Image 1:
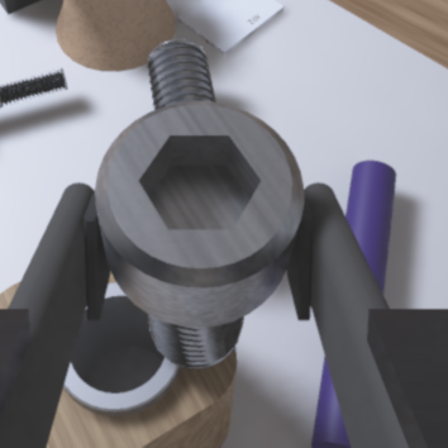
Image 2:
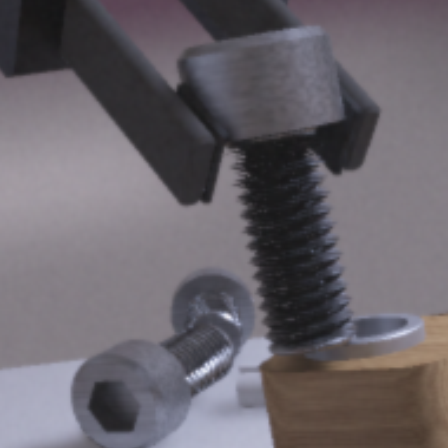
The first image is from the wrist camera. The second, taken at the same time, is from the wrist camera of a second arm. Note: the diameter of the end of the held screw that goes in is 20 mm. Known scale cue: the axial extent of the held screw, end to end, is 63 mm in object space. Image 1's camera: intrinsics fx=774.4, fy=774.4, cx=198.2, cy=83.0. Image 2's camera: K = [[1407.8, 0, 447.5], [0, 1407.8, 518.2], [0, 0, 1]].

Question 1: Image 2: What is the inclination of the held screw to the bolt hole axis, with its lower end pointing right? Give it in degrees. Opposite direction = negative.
2.3

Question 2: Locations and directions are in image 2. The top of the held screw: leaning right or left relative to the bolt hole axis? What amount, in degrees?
Left, 2.3 degrees

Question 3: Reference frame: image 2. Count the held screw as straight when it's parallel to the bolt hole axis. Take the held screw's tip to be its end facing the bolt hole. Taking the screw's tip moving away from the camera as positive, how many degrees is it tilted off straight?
-1.9°

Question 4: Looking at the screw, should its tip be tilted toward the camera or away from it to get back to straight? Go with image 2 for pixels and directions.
away

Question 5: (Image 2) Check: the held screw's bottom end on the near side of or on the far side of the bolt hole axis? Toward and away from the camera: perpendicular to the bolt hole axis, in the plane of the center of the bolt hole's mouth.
Near side

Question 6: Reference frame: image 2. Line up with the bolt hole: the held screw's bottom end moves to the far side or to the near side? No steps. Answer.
Far side
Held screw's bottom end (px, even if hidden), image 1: [195, 323]
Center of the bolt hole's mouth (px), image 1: [118, 342]
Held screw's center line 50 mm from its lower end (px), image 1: [198, 219]
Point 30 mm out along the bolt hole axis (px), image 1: [104, 281]
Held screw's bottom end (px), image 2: [313, 344]
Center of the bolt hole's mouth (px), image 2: [362, 328]
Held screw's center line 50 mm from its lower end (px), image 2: [264, 103]
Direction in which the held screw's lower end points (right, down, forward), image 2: [0.17, 0.94, 0.31]
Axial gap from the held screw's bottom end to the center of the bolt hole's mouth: 1 mm
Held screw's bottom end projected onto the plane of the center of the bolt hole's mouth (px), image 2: [313, 347]
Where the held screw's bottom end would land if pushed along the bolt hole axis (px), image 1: [195, 324]
